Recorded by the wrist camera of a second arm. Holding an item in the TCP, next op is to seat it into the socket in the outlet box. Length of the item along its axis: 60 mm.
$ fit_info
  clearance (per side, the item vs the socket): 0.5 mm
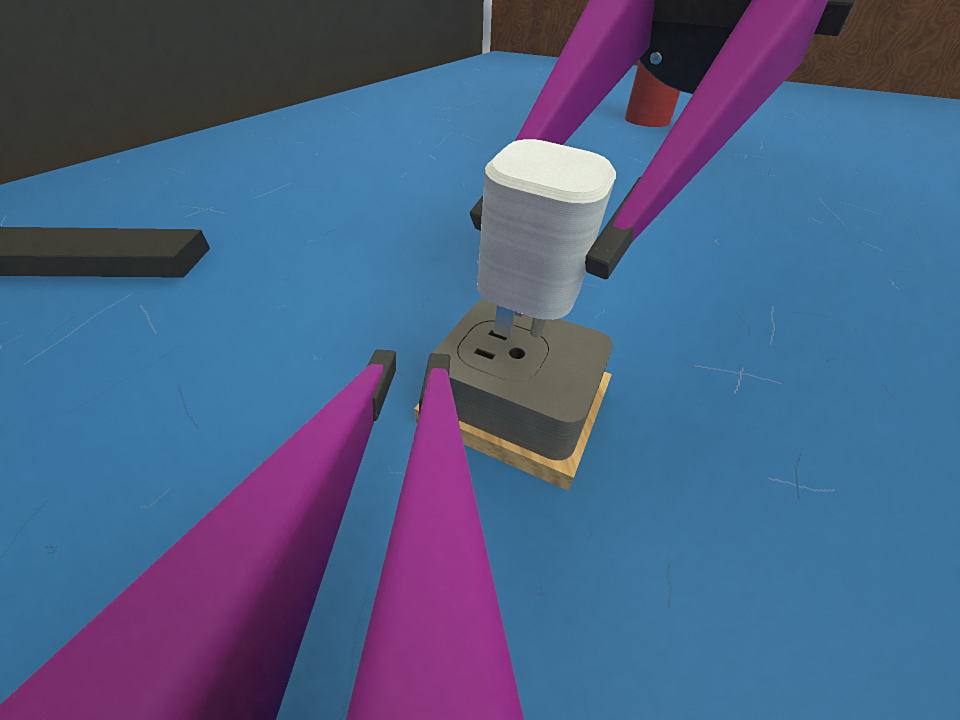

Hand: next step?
Swing the item's rear end 2° left and 5° to the far side, pivoting on its leading end. Turn it 3° clockwise, as seen from its rear end. Move the item 6.0 mm left. Then guide it straight in.

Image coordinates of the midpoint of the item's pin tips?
(521, 328)

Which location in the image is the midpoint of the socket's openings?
(503, 348)

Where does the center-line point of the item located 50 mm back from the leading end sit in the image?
(545, 201)

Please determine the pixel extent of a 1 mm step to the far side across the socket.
1.7

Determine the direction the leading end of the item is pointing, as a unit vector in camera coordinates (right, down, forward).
[-0.06, 0.65, 0.75]

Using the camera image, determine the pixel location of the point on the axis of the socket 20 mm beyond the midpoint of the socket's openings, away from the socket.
(507, 307)

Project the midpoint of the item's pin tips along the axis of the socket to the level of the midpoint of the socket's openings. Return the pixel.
(518, 350)
